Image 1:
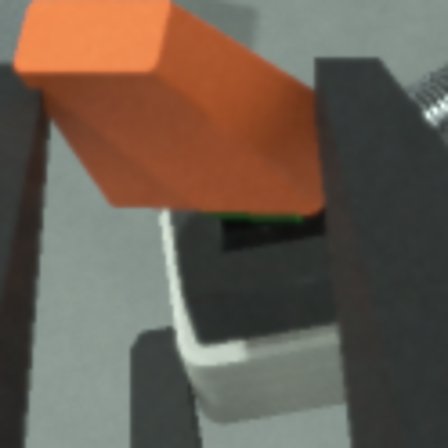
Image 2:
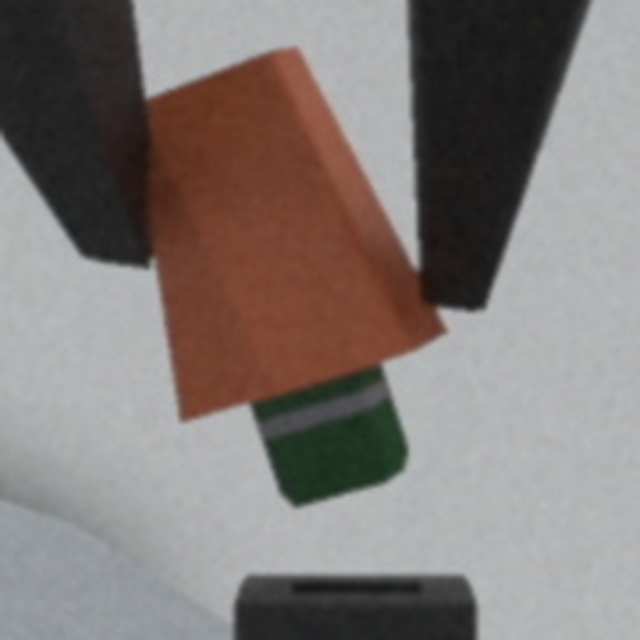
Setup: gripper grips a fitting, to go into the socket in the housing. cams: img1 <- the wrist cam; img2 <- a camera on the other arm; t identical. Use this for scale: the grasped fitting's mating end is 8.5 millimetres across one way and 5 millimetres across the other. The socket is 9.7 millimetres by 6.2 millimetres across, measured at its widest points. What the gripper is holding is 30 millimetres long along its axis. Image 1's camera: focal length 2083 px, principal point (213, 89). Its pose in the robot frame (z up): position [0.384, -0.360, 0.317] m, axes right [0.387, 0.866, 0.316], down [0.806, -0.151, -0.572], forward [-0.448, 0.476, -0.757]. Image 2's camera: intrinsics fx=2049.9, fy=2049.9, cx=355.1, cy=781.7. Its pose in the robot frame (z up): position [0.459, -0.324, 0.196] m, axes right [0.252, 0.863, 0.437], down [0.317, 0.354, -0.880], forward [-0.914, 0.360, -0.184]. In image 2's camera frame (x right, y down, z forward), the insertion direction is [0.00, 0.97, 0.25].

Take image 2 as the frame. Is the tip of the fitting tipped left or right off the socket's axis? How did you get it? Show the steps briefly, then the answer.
Tip at (350, 489)
20 mm back along its center line: (259, 214)
If it were straight, that would be at (350, 199)
The difference has a component of 91.0 px left
At about 14.47 px/mm, that's 91.0 / 14.47 = 6.3 mm
Its back end leans asin(6.3 / 20) = 18° that way, so its tip points right
Answer: Right

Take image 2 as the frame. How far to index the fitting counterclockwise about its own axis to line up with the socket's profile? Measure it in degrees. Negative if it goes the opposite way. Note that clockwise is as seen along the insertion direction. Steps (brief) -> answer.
Across its tip, its midline runs from (306, 501) to (395, 476)
Matched to the socket, that would run from (302, 505) to (398, 473)
So it's rolled about 21° clockwise
Answer: +21

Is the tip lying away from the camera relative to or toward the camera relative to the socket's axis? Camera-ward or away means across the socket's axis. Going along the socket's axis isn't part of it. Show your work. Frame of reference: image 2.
Image 2: tip at (350, 489), socket at (355, 587)
Image 1: tip at (265, 195), socket at (273, 210)
Let g be the gap along the axis, d the offset away from image 2's camera, and s the offset to the right in image 2
s ≈ -0.3 mm
In image 2 it looks 7.0 mm out along the axis: 0.99 g + 0.16 d = 7.0
In image 1 it looks 1.4 mm out along the axis: 0.47 g + 0.88 d - 0.03 s = 1.4
Solving: g = 7.5 mm, d = -2.4 mm
Answer: Toward

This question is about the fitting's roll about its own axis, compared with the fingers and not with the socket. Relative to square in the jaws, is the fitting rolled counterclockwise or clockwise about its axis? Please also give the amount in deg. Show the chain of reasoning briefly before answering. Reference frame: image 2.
Across its tip, its midline runs from (306, 501) to (395, 476)
Square in the fingers, that would run from (303, 504) to (398, 474)
So it's rolled about 14° clockwise
Answer: Clockwise, 14°

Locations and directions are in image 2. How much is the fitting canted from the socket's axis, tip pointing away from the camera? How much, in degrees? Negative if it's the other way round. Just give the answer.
+1

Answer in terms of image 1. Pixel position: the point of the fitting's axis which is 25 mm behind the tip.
(121, 62)

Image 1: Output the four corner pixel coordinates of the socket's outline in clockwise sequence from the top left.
(211, 188), (325, 168), (337, 233), (221, 253)

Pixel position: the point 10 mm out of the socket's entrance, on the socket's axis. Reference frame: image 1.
(261, 153)

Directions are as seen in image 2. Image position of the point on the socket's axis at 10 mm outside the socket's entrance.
(355, 450)

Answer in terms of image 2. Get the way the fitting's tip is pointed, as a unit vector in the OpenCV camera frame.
[0.31, 0.91, 0.26]

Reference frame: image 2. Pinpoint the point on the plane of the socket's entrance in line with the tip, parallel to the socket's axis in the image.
(350, 592)

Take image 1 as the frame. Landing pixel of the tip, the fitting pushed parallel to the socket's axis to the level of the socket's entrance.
(273, 236)

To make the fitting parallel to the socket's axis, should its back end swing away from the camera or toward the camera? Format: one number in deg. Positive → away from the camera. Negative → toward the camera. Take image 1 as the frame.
0
